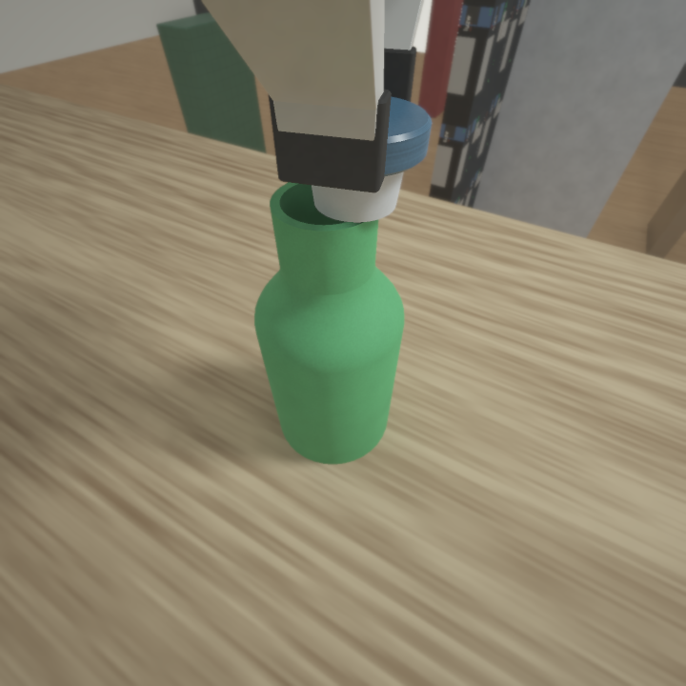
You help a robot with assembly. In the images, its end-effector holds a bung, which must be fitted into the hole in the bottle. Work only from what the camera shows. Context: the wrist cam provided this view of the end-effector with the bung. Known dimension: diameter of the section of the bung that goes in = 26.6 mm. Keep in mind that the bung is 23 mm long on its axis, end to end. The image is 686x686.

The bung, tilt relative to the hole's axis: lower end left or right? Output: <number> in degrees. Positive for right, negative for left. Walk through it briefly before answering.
Lower end at (355, 201)
10 mm back along its center line: (356, 166)
If it were straight, that would be at (356, 167)
The difference has a component of 0.3 px right
At about 3.61 px/mm, that's 0.3 / 3.61 = 0.1 mm
Its upper end leans asin(0.1 / 10) = 1° that way, so its lower end points left
Final answer: -1
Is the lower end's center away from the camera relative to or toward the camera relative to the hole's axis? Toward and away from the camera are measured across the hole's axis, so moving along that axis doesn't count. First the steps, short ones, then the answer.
Lower end at (355, 201), hole at (325, 200)
Gap along the axis ≈ 0.6 mm
Pushed straight in, it lands at (355, 203)
Its miss has a component of 3.0 px toward the camera
Scale that way ≈ 1.7 px/mm
Offset = 3.0 / 1.7 = 1.8 mm
Final answer: Toward
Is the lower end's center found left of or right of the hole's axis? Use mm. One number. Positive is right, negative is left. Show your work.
Lower end at (355, 201), hole at (325, 200)
Gap along the axis ≈ 0.6 mm
Pushed straight in, it lands at (355, 203)
Its miss has a component of 30.2 px right
Scale that way ≈ 3.34 px/mm
Offset = 30.2 / 3.34 = 9.0 mm
Final answer: 9.0
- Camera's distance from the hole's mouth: 12.1 cm
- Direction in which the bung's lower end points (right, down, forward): [-0.02, 0.68, 0.74]
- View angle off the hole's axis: 62 deg
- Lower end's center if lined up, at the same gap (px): (324, 198)
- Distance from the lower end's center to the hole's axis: 9.2 mm
